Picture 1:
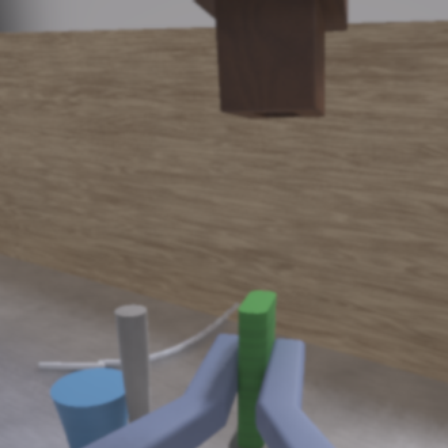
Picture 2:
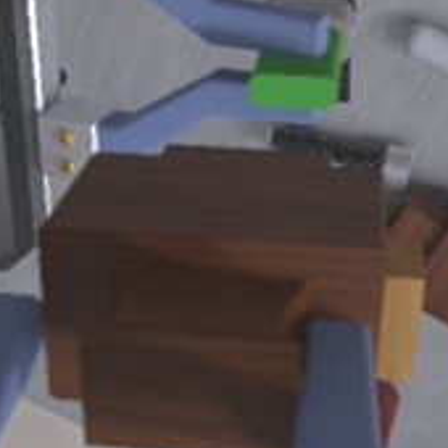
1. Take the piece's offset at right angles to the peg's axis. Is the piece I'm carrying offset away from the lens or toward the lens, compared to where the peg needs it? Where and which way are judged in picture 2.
It's offset away from the lens.

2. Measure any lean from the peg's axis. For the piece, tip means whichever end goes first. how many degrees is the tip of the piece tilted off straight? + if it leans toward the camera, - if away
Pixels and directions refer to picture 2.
-3°

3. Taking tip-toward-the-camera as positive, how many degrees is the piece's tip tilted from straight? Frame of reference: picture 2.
-3 degrees

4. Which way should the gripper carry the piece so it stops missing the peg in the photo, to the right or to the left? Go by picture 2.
It should carry it to the right.

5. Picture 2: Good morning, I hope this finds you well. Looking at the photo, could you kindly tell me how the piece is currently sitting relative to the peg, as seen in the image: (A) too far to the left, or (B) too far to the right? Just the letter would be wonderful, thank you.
A

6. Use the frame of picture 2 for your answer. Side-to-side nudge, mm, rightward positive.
4 mm
